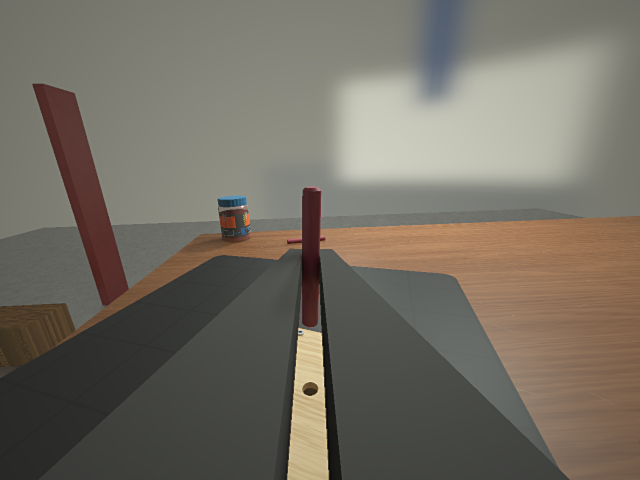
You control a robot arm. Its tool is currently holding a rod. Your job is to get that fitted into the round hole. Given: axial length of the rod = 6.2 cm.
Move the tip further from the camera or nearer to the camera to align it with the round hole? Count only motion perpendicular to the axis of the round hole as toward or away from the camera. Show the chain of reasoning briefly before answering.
Tip at x=310, y=324, round hole at x=310, y=388
Gap along the axis ≈ 36.2 mm
Pushed straight in, it lands at x=312, y=385
Its miss has a component of 3.2 px further from the camera
Scale that way ≈ 1.68 px/mm
Offset = 3.2 / 1.68 = 1.9 mm
Answer: nearer
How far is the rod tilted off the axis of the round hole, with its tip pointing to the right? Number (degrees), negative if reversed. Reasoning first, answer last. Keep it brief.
Tip at x=310, y=324
50 mm back along its center line: x=311, y=217
If it were straight, that would be at x=306, y=217
The difference has a component of 5.2 px to the right
At about 2.5 px/mm, that's 5.2 / 2.5 = 2.1 mm
Its back end leans asin(2.1 / 50) = 2° that way, so its tip points to the left
Answer: -2
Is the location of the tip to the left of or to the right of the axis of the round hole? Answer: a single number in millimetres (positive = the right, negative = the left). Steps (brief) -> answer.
Tip at x=310, y=324, round hole at x=310, y=388
Gap along the axis ≈ 36.2 mm
Pushed straight in, it lands at x=312, y=385
Its miss has a component of 2.1 px to the right
Scale that way ≈ 2.0 px/mm
Offset = 2.1 / 2.0 = 1.0 mm
Answer: 1.0
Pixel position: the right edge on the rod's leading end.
x=315, y=324
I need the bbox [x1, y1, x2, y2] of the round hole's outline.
[302, 382, 318, 395]
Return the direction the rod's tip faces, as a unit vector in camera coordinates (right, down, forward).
[-0.01, 0.95, 0.31]
